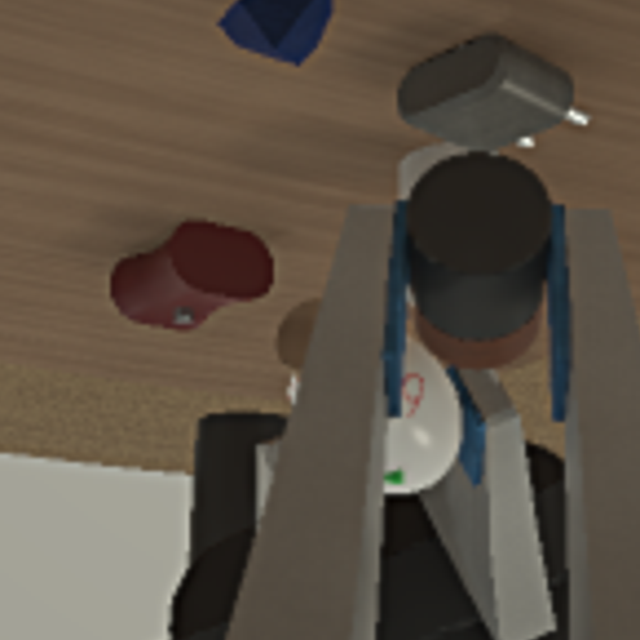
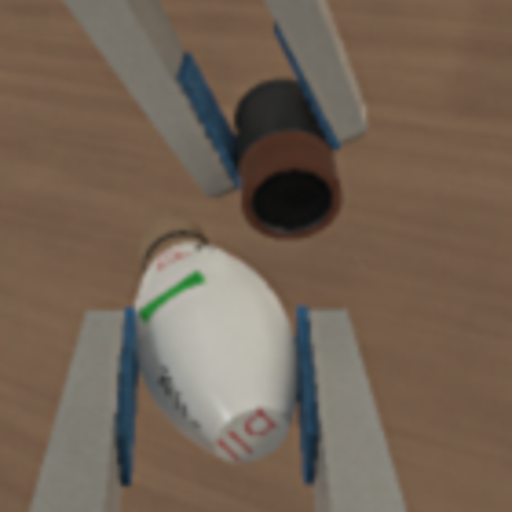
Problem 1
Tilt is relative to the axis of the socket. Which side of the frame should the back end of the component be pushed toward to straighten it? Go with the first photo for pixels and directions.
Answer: Left
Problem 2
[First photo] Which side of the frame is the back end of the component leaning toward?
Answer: Right
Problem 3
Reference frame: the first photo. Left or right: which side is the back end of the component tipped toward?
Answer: Right
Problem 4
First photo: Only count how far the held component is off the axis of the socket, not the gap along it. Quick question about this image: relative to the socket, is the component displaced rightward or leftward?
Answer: It's displaced leftward.
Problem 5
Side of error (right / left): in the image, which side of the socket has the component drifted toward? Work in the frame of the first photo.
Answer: Left
